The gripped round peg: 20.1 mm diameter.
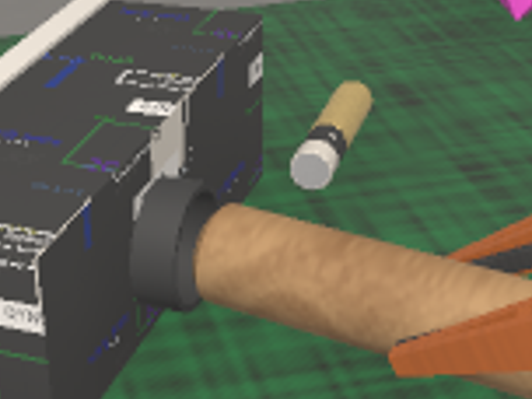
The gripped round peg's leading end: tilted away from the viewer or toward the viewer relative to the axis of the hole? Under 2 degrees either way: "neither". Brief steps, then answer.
If it were straight, the gripped round peg would be seen about 72° from end-on
It's seen about 65° from end-on
Its rear end leans 72 - 65 = 7° toward the viewer, so its leading end points away from the viewer
Final answer: away
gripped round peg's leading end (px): (213, 250)
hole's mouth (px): (197, 248)
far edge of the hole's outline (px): (215, 251)
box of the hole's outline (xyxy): [176, 190, 217, 304]
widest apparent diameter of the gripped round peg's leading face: 81 px
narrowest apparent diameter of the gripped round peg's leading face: 35 px
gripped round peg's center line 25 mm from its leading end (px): (328, 282)
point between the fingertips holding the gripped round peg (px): (414, 317)
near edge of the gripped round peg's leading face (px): (195, 247)
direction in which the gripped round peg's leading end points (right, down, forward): [-0.84, -0.28, 0.46]
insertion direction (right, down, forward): [-0.92, -0.19, 0.35]
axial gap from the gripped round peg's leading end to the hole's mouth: 3.1 mm
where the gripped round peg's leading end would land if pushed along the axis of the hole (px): (198, 248)
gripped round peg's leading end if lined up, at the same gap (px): (212, 250)
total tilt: 9 degrees
